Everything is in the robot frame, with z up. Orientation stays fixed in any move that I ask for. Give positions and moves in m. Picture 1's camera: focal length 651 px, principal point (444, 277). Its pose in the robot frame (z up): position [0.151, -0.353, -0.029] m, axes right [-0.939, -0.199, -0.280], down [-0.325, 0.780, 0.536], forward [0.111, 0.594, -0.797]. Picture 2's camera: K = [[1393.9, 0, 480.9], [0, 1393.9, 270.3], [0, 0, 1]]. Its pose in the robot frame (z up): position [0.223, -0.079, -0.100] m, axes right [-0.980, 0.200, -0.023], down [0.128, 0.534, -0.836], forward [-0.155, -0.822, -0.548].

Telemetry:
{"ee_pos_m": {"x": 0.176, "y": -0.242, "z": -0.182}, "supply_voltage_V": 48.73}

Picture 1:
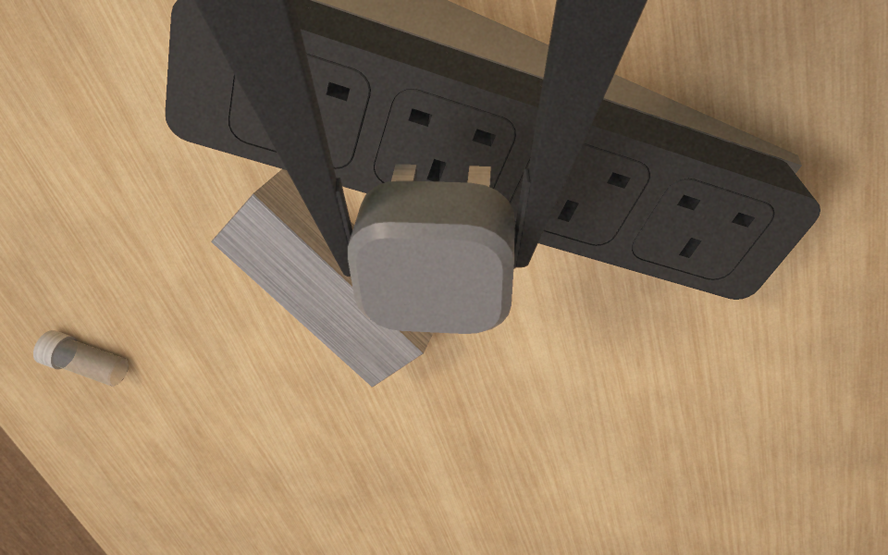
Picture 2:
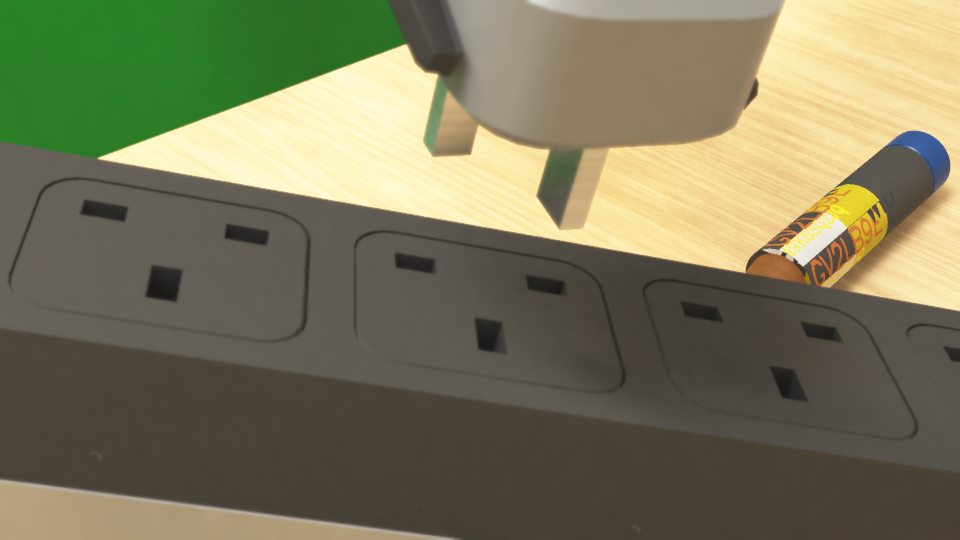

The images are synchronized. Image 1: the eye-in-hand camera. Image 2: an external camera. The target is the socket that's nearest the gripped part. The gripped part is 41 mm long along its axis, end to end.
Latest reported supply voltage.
48.73 V
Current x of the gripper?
0.176
